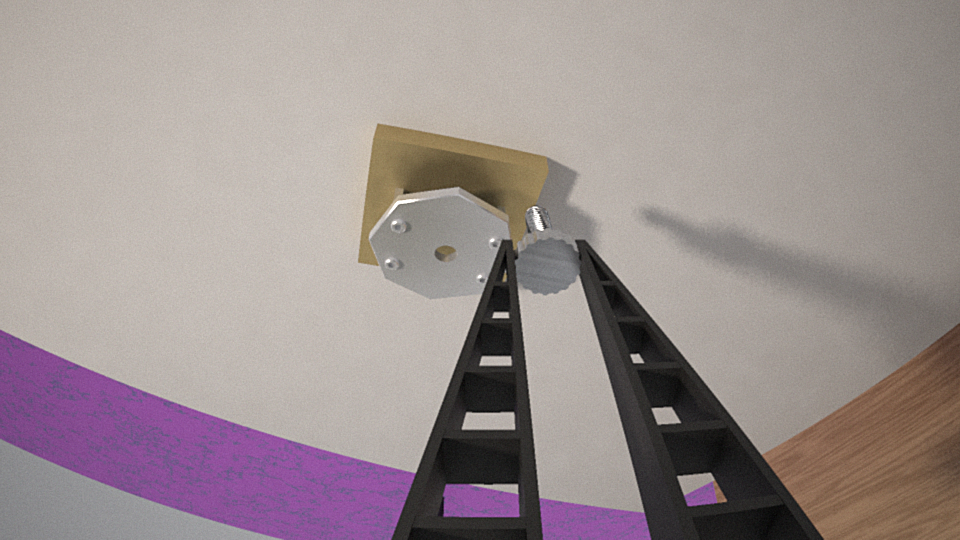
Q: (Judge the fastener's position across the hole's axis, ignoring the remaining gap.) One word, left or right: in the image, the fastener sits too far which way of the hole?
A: right

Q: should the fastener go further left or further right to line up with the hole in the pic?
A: further left

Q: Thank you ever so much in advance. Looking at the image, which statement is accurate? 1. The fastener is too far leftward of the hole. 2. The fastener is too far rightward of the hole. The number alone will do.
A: 2

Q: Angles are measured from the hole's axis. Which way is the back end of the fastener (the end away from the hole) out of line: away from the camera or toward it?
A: Toward it

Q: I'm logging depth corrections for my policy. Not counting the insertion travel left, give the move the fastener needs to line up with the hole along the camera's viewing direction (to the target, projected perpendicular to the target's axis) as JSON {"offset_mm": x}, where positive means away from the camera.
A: {"offset_mm": 25}
